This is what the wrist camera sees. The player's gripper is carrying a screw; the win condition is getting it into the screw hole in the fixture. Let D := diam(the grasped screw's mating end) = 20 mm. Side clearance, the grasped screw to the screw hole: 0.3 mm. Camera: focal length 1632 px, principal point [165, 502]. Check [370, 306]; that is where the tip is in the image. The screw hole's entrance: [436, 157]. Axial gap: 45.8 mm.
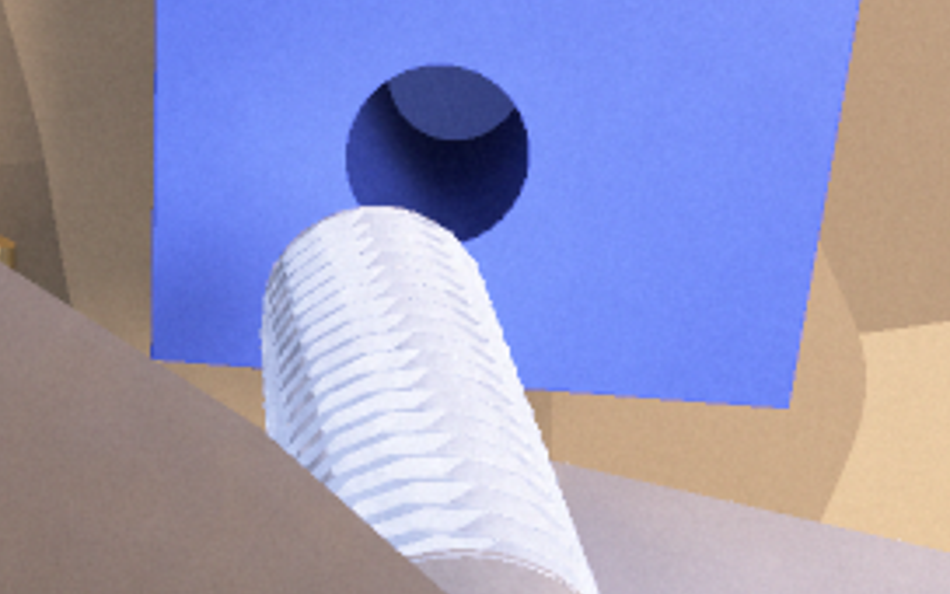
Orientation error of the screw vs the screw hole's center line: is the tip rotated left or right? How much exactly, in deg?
10 deg left

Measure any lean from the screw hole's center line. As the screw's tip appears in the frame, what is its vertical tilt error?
Tip tilted up

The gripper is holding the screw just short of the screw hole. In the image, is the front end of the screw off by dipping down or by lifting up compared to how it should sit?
up

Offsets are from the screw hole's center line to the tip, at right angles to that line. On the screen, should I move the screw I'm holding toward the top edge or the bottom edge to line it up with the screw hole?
top

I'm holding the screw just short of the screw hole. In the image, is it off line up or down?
down

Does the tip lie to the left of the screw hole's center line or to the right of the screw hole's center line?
left

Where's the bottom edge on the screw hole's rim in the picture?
[430, 247]

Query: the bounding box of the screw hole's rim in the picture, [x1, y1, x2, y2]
[345, 64, 529, 247]

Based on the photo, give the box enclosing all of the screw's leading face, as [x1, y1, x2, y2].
[269, 210, 472, 397]

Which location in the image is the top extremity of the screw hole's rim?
[442, 64]

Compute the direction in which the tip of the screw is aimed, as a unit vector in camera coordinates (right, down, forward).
[0.03, -0.49, 0.87]

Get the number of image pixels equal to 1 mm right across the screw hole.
8.9

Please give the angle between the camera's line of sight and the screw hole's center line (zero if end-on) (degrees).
11

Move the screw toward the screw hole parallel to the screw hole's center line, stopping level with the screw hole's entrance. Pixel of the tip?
[402, 197]

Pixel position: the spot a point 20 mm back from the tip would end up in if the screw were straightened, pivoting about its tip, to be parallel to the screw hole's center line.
[349, 376]

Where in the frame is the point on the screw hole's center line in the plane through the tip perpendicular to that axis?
[412, 257]
